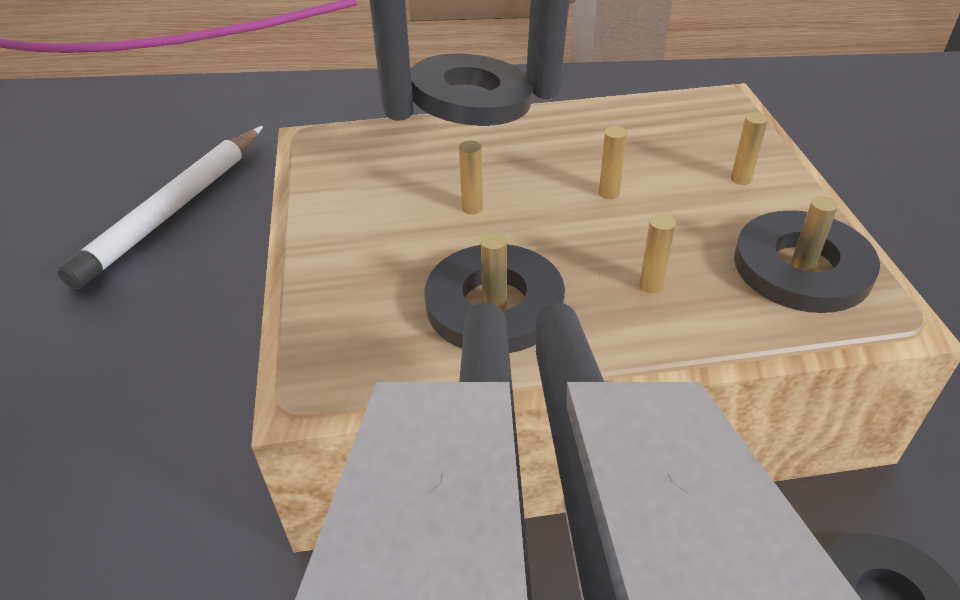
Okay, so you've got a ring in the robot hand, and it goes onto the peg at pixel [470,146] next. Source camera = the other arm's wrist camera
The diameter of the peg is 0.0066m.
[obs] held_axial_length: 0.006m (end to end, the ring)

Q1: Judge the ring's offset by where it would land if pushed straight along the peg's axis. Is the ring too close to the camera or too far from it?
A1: Too far
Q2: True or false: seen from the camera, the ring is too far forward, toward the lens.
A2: False
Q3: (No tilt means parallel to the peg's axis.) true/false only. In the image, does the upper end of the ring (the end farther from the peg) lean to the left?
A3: false
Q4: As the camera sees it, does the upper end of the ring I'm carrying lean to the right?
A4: Yes
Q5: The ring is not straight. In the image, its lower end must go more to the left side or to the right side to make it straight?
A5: right
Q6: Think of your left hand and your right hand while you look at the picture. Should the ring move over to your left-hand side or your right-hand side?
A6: It should move over to the left-hand side.
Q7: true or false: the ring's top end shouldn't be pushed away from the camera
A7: true
